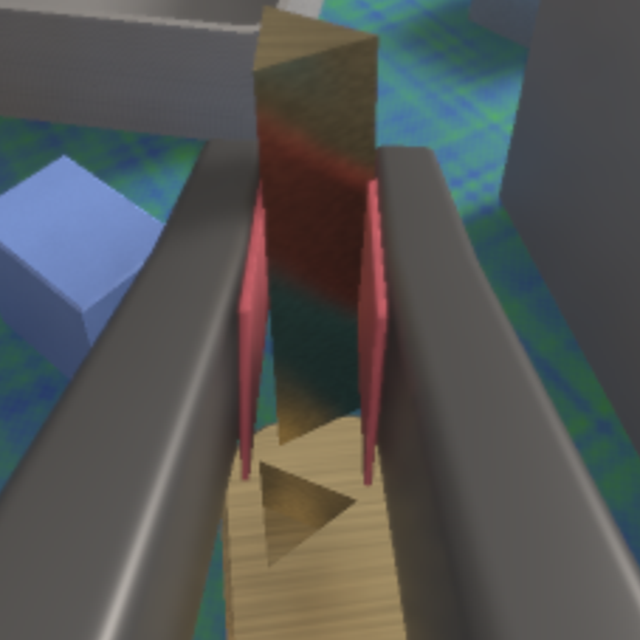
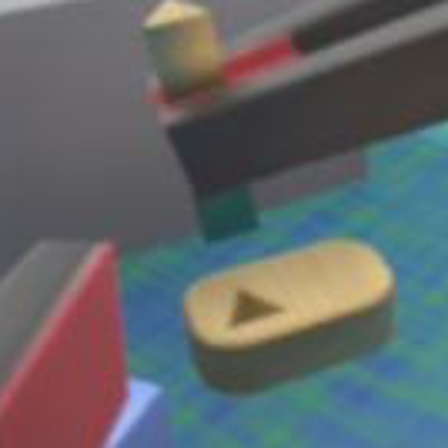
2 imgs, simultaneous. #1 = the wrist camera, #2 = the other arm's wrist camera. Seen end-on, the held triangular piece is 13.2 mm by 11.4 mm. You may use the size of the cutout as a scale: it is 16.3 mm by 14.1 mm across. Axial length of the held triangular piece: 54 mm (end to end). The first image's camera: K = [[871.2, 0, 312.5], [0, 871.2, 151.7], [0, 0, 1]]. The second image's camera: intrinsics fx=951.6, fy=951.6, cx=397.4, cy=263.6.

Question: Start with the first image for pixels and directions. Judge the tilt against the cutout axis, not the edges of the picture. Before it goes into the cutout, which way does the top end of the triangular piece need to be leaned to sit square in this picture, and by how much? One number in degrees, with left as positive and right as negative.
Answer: -2°

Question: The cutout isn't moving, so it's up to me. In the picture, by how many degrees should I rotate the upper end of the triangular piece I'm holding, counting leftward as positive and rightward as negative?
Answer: -2°

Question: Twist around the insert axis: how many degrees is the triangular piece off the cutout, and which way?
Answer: 9°, clockwise

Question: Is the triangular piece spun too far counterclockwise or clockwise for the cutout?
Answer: Clockwise

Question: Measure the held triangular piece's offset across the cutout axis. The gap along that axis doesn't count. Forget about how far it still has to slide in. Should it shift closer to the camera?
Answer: Yes

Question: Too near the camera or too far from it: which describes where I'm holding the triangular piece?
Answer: Too far from it.

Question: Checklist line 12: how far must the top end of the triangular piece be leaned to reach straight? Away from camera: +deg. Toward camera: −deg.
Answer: -6°

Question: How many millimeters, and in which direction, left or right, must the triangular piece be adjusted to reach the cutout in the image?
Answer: 2.2 mm, left
